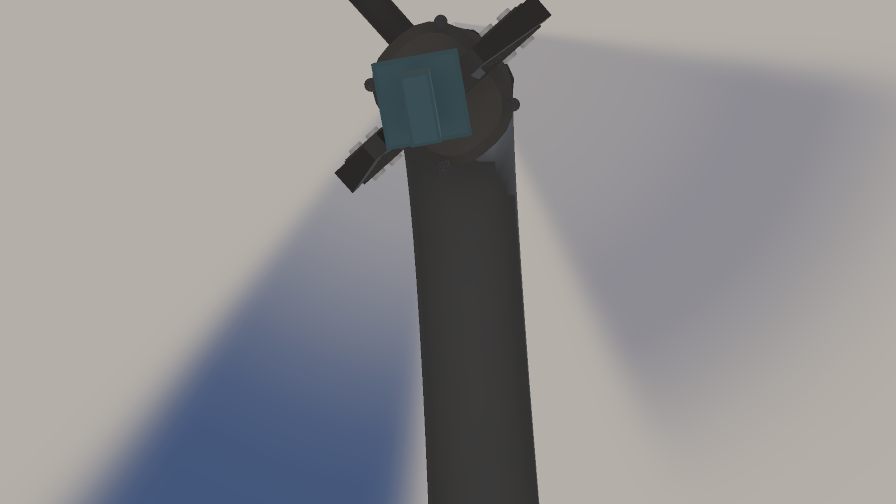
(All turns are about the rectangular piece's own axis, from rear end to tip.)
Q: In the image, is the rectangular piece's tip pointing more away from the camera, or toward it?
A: toward
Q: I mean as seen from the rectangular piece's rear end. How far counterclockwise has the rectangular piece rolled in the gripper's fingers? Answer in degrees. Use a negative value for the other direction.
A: +32
